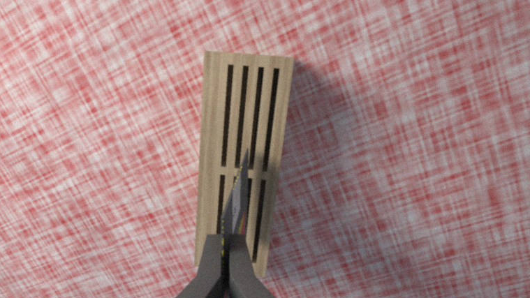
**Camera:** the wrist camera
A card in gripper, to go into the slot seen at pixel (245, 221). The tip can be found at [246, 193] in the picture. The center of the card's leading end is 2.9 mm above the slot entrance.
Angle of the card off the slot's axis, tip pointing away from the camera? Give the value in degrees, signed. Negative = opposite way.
0
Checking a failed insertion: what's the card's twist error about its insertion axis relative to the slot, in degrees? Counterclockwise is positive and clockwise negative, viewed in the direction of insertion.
4°
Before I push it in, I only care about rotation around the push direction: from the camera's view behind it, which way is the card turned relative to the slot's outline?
Counterclockwise
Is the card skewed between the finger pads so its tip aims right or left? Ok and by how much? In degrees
9° right
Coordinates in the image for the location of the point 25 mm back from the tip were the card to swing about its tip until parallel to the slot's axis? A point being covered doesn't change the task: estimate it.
[242, 212]
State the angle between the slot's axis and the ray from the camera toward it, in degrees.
27
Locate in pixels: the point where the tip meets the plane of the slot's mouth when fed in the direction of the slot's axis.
[247, 191]
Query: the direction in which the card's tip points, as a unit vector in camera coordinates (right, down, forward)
[0.16, -0.33, 0.93]
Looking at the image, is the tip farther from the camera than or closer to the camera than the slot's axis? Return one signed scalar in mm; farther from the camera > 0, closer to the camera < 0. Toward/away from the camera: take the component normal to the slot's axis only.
-19
